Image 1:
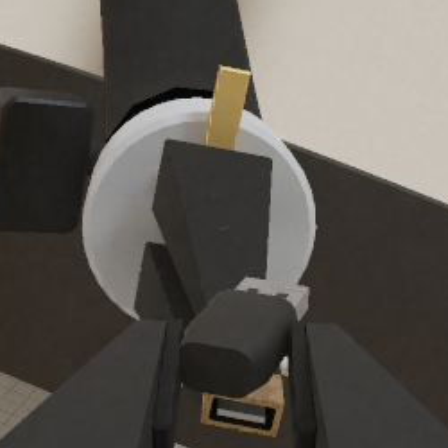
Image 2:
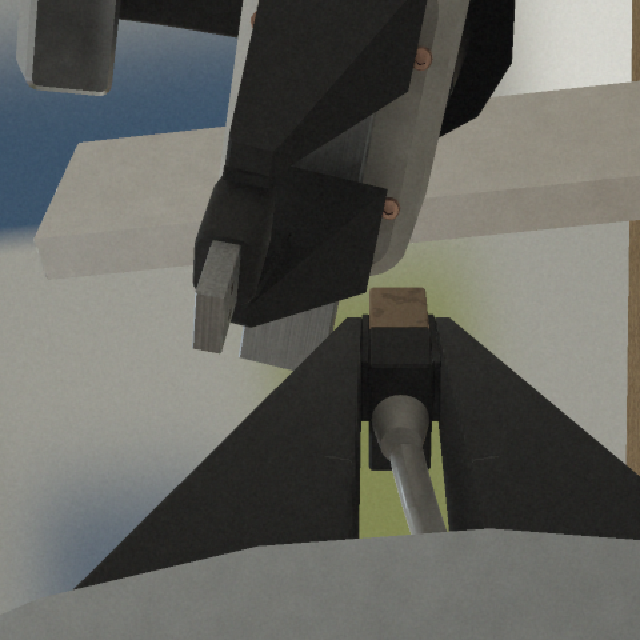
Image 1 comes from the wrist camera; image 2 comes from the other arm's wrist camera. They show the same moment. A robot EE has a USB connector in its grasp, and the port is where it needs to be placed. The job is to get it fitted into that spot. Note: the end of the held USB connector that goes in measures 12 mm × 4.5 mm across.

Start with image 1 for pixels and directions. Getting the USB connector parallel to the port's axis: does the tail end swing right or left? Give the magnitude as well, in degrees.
right, 19°
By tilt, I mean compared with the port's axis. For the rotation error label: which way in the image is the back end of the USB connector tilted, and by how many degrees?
Left, 19°
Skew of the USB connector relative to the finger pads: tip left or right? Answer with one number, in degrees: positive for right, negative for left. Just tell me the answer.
19
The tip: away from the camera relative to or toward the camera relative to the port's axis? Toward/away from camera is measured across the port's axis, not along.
toward
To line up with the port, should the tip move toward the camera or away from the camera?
away
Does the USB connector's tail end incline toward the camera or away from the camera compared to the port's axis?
away
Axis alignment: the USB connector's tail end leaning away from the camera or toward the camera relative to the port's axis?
away
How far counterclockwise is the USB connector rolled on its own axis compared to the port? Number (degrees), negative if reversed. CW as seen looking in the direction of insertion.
10
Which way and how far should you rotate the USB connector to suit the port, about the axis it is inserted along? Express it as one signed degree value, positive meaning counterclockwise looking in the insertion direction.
-10°
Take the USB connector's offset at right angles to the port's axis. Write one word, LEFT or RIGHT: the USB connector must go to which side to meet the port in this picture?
LEFT
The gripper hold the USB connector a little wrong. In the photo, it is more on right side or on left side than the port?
Right side
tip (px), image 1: (276, 292)
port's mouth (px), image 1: (242, 414)
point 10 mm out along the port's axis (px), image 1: (242, 439)
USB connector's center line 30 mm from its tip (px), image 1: (218, 365)
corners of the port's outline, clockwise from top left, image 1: (213, 396), (276, 408), (270, 431), (207, 419)
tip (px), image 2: (208, 324)
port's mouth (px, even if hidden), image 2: (396, 335)
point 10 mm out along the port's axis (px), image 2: (395, 306)
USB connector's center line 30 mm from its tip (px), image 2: (247, 199)
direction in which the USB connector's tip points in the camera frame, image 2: [-0.11, 0.71, -0.70]
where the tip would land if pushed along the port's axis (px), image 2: (204, 338)
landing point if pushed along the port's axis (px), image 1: (275, 284)
